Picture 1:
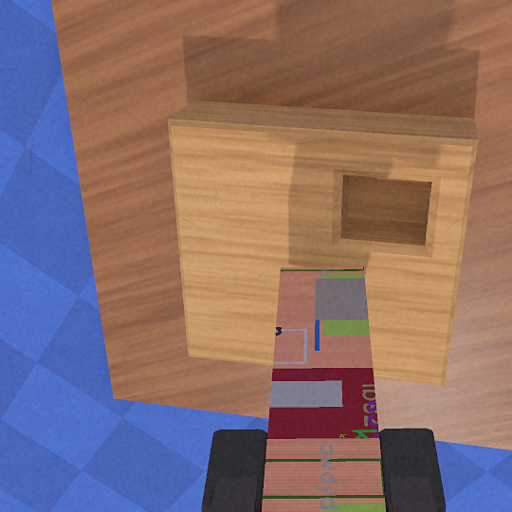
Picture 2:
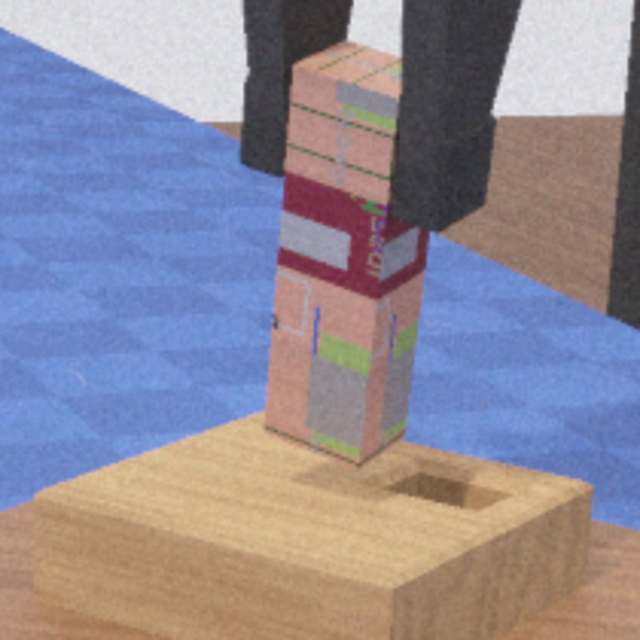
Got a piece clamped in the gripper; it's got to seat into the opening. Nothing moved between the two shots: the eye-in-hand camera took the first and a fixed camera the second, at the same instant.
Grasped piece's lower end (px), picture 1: (322, 291)
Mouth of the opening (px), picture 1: (383, 214)
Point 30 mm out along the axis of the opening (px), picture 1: (372, 271)
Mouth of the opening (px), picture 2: (445, 484)
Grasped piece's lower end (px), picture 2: (334, 435)
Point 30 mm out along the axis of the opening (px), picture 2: (455, 321)
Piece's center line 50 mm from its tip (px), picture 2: (361, 170)
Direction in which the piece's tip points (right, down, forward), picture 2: [-0.08, 0.82, 0.57]
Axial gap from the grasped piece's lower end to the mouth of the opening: 10.5 mm
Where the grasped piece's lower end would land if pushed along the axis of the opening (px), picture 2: (332, 492)
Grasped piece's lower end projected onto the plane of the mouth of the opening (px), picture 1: (328, 272)

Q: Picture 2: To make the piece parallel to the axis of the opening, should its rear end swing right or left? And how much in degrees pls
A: Left, 3 deg

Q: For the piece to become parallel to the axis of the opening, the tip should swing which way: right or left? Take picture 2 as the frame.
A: Right

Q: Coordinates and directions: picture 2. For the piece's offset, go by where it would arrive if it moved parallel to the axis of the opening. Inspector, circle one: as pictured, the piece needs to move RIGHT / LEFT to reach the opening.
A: Right

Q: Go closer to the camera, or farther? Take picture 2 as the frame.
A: Farther.

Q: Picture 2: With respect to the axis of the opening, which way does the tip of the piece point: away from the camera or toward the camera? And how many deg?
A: Away, 13 deg

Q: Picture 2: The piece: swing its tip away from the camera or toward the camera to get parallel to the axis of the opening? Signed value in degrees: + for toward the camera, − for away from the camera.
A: 13

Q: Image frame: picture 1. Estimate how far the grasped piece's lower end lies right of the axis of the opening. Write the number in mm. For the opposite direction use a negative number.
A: -9.6

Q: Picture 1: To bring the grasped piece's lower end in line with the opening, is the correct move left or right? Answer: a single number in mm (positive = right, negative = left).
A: 9.6

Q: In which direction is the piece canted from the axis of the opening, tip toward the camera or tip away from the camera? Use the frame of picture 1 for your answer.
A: Toward

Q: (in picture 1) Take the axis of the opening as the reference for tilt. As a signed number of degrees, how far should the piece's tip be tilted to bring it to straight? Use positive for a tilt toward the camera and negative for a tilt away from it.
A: -8°
